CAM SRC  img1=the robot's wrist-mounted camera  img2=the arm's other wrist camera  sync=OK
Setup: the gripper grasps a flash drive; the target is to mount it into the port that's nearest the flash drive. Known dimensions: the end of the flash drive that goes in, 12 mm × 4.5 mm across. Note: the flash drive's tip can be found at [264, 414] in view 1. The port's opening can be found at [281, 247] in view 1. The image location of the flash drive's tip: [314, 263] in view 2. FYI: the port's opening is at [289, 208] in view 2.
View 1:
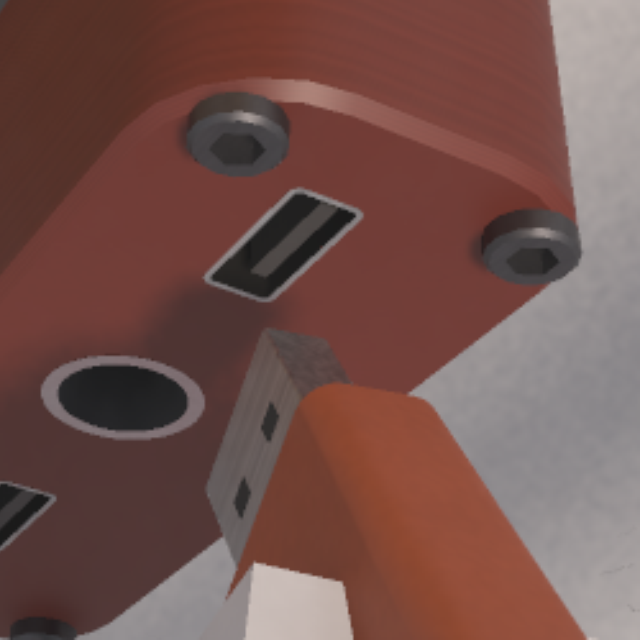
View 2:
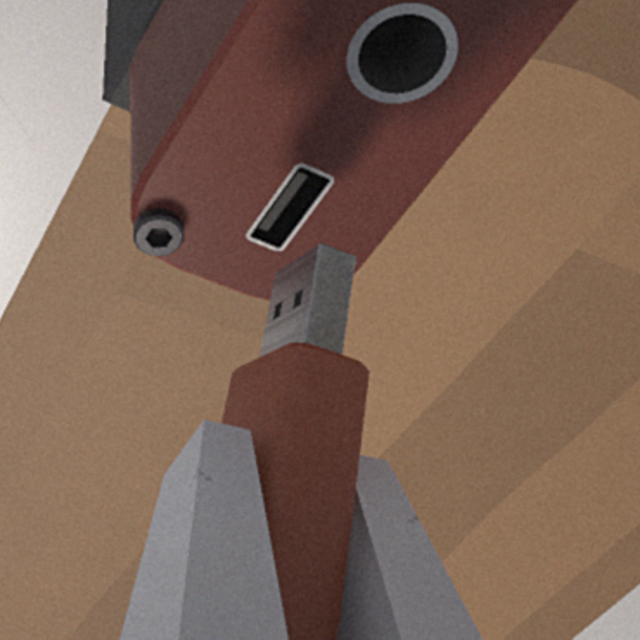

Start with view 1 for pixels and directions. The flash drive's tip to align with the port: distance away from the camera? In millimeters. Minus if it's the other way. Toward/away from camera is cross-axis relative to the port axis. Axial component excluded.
-1

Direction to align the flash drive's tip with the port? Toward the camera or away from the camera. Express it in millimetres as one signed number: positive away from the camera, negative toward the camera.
-1

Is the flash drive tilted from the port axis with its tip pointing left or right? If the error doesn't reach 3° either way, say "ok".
left

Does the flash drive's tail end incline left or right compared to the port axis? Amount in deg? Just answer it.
right, 17°

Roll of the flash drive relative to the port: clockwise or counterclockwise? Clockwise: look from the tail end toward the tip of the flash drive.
counterclockwise

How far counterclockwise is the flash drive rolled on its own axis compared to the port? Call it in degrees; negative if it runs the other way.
7

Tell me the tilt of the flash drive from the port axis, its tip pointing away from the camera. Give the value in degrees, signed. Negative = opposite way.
28

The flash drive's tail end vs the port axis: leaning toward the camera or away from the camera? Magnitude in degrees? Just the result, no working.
toward, 28°

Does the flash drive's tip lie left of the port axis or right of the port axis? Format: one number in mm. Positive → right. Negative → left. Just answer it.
-1

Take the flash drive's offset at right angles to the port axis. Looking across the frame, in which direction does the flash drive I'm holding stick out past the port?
To the left.
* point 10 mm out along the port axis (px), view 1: [278, 377]
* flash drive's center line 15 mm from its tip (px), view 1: [337, 562]
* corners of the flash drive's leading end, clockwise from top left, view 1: [262, 325], [327, 337], [267, 499], [203, 490]
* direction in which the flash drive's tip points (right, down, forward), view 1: [-0.23, -0.29, 0.93]
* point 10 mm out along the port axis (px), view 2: [303, 260]
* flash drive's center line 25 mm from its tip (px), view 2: [275, 498]
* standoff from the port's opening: 12 mm
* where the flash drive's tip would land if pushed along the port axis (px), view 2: [295, 200]
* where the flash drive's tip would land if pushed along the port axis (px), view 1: [269, 256]
